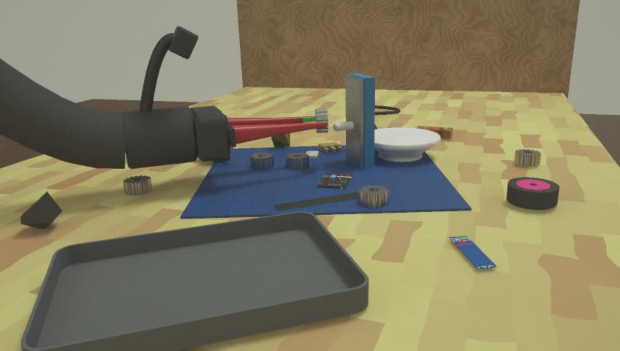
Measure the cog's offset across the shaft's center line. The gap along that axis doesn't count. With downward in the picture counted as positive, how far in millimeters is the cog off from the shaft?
-9.8 mm
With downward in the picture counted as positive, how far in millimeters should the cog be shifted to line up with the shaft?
+9.8 mm
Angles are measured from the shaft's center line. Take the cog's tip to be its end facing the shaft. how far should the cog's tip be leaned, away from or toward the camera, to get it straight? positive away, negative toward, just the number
+17°
